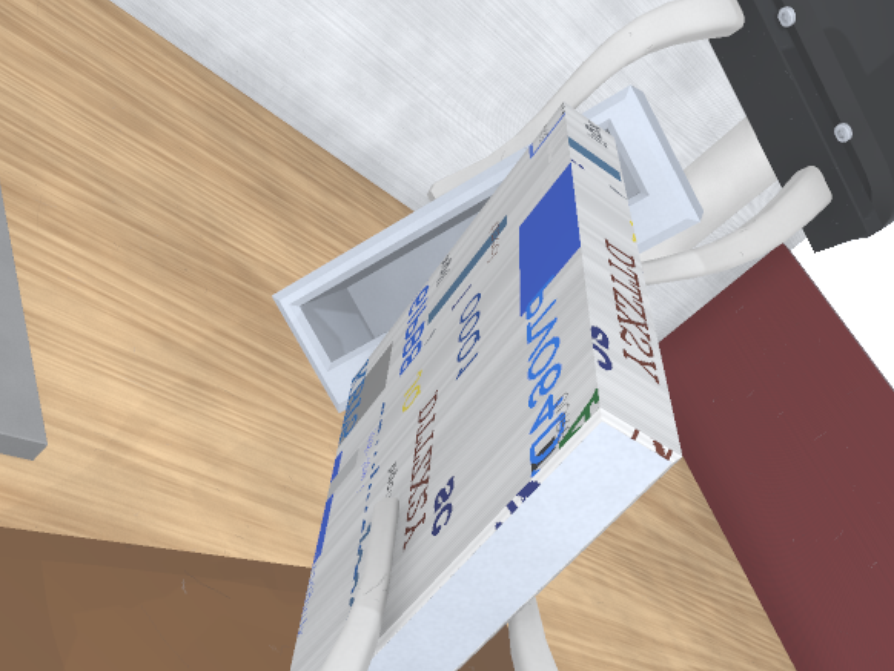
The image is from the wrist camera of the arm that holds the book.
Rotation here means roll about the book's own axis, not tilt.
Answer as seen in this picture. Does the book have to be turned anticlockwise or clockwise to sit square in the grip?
anticlockwise
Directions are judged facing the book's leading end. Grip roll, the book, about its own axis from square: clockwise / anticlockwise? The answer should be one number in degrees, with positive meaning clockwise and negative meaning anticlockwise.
-31
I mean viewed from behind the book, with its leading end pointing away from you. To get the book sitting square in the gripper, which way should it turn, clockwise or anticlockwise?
anticlockwise
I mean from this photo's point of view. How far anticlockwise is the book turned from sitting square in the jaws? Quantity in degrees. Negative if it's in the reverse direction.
-31
